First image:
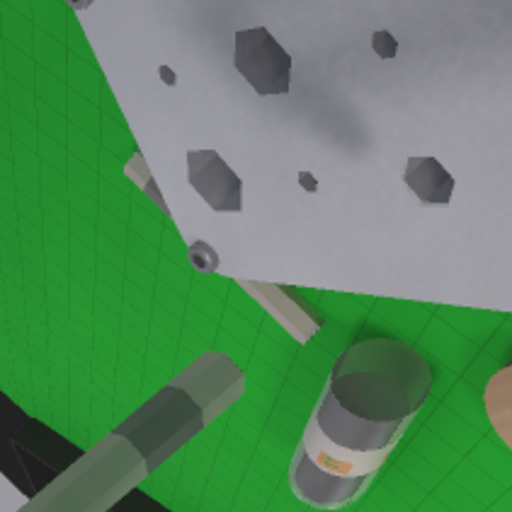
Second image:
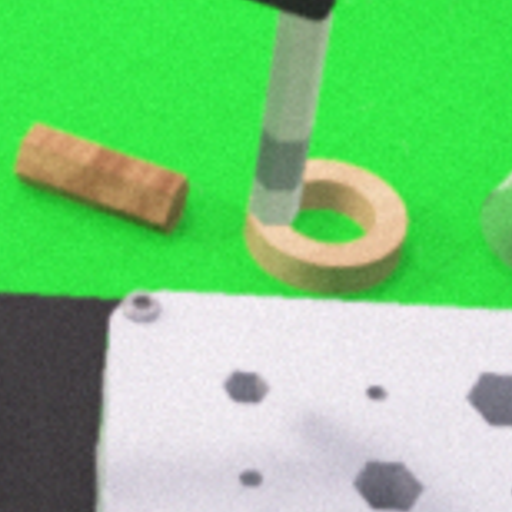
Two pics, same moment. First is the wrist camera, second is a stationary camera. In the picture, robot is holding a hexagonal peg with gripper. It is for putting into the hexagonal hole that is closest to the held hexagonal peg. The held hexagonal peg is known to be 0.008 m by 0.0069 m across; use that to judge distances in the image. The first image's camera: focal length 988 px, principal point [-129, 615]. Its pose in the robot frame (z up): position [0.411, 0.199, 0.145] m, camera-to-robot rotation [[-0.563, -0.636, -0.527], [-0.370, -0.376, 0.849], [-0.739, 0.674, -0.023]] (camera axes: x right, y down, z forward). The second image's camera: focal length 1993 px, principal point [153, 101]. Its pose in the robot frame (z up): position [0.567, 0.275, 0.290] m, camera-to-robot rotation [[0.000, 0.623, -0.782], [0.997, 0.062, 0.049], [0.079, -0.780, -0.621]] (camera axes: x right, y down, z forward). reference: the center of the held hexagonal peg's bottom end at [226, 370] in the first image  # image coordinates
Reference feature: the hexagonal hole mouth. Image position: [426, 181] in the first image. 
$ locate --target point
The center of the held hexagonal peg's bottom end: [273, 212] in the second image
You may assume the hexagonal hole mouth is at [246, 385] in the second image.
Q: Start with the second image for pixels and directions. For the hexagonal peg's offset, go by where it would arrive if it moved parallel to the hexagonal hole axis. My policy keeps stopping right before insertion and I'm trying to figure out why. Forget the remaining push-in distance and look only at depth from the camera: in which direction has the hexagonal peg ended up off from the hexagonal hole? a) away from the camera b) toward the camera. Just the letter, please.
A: a

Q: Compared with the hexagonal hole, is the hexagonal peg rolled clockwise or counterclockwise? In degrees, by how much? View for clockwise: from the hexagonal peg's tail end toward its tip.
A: 5.1° counterclockwise

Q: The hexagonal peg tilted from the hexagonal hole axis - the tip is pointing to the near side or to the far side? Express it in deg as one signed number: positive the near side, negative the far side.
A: -2.4
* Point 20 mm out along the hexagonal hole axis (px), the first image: [322, 276]
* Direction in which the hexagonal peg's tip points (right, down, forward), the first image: [0.76, -0.65, 0.05]
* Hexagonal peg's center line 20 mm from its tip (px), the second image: [288, 117]
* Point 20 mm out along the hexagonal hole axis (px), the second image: [259, 301]
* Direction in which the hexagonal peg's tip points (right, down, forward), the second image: [-0.08, 0.75, 0.65]
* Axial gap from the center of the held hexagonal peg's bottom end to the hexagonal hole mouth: 38.6 mm
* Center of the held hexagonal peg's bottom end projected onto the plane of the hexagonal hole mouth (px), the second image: [246, 381]
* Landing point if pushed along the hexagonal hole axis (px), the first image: [428, 187]
